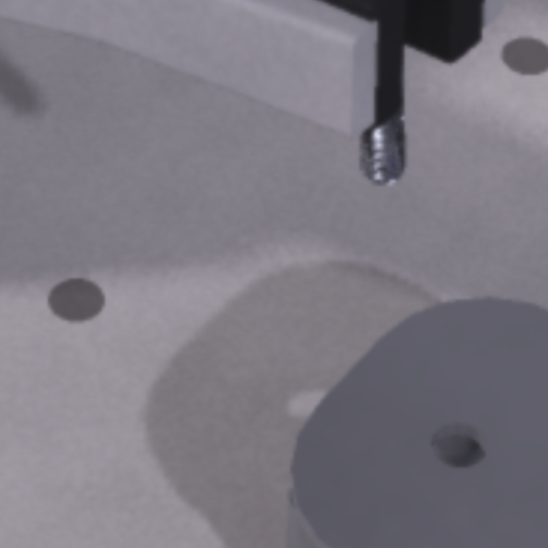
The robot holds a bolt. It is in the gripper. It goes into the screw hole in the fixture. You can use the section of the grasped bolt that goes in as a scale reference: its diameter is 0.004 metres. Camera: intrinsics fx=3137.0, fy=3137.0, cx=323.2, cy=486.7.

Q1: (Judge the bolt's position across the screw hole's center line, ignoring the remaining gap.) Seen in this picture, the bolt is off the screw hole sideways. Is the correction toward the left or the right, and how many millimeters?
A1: Toward the right, 9.7 mm

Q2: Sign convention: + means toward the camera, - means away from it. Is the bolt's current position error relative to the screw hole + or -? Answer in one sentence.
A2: The error is -.

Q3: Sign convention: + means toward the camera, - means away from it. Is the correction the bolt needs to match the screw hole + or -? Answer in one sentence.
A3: The correction is +.

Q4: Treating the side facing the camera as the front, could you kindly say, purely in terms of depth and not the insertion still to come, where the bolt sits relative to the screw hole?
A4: Behind it

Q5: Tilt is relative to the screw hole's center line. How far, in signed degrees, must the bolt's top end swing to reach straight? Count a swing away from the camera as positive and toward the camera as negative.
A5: +7°

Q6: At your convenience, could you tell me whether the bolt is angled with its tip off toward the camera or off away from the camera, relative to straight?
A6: Away

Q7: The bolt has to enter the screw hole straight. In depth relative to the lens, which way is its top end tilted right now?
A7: Toward the lens
